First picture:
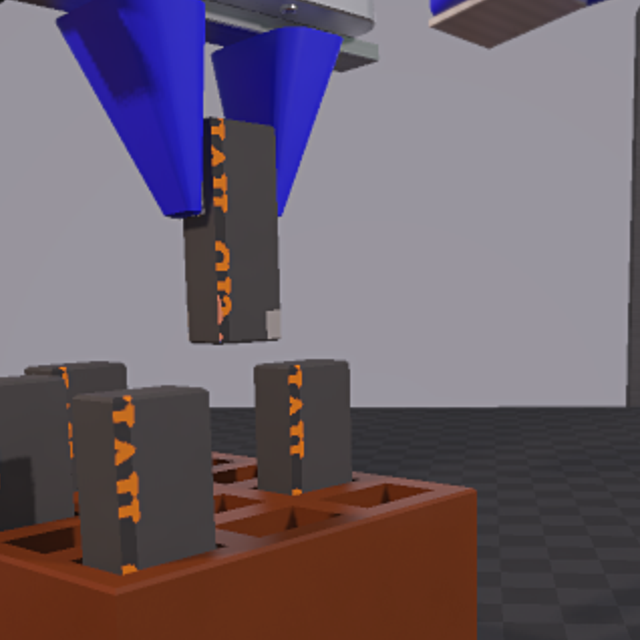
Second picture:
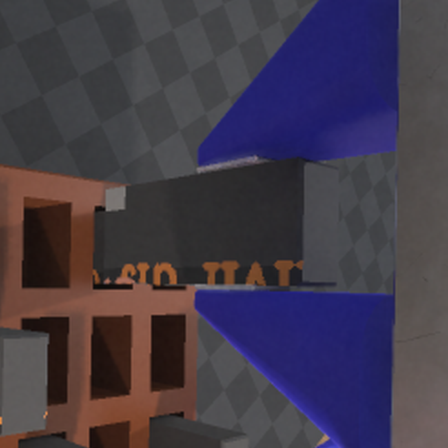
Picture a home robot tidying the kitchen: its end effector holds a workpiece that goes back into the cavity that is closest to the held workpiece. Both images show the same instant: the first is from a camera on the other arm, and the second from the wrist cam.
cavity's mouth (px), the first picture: [242, 473]
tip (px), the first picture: [235, 342]
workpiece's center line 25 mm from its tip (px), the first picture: [232, 257]
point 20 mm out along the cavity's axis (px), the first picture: [239, 409]
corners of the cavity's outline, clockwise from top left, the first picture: [186, 477], [256, 464], [295, 469], [226, 484]
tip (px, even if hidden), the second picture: [123, 238]
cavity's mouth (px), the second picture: [47, 244]
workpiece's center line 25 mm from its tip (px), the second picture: [186, 233]
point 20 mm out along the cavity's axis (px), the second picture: [82, 241]
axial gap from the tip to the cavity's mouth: 4.0 cm
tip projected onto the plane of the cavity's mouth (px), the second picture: [45, 243]
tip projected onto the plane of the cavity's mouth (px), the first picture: [240, 473]
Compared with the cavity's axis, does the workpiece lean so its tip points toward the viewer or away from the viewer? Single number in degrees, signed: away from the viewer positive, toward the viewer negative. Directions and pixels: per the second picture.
0
